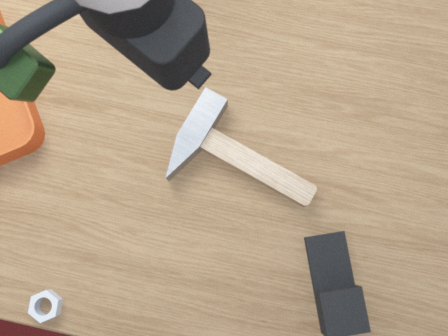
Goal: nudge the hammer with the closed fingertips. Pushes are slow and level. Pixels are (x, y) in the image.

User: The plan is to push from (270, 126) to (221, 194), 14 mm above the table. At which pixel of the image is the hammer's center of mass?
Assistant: (201, 132)

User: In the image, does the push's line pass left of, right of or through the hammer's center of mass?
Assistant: Right of it

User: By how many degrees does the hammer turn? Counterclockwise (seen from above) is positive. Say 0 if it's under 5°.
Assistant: -45
